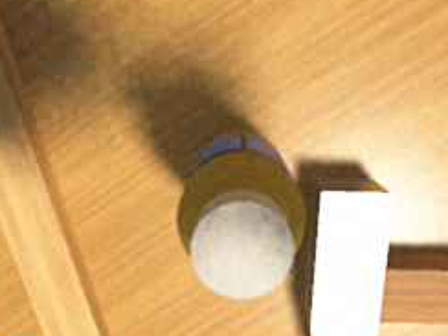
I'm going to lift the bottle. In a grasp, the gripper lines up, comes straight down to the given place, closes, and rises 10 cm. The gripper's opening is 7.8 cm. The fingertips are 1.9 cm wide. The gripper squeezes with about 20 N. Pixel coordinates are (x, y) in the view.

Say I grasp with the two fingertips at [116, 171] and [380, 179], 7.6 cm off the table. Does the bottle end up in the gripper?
No
